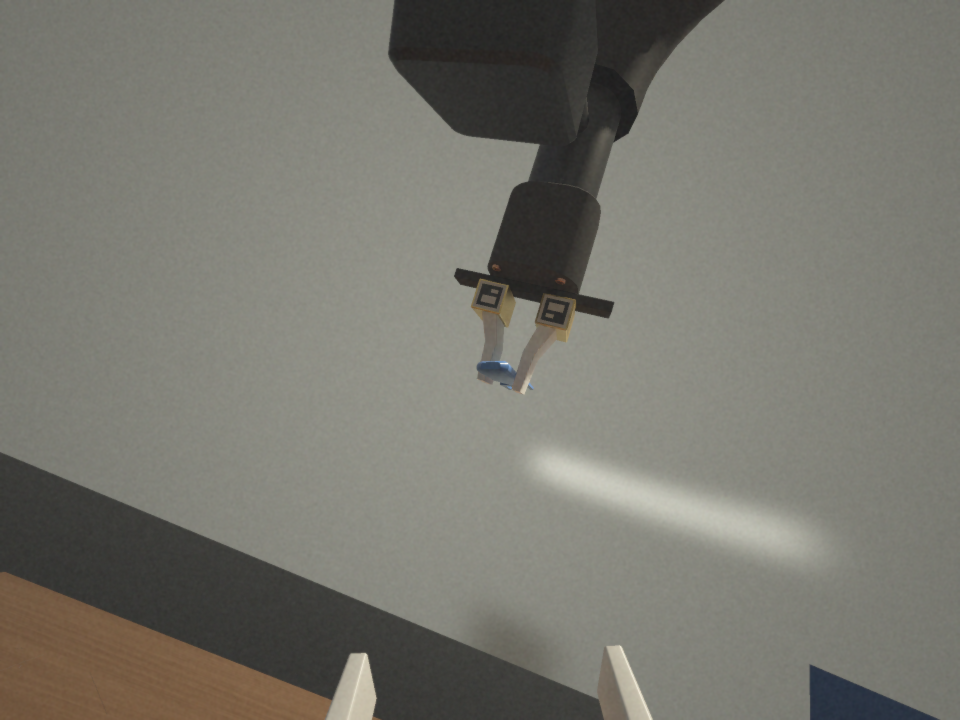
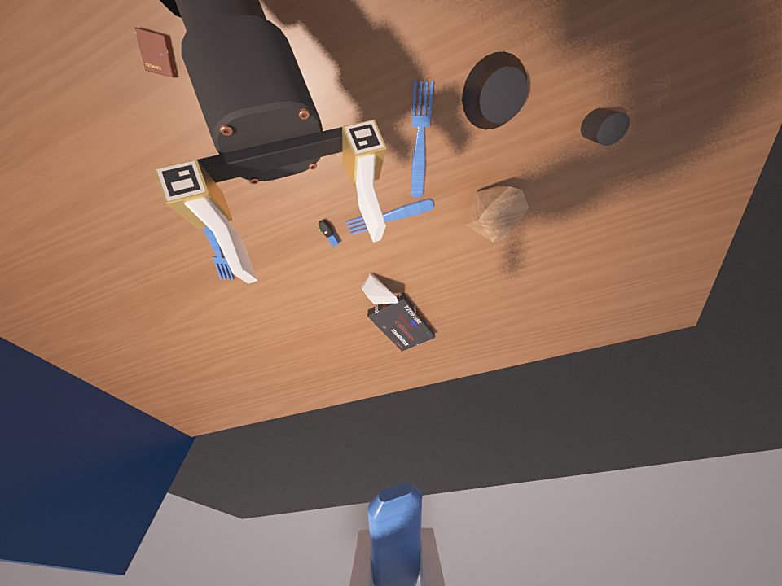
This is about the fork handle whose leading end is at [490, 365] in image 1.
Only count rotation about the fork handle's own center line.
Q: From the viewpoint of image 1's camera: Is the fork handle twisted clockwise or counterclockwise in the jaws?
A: counterclockwise
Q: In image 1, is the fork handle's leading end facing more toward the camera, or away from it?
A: toward
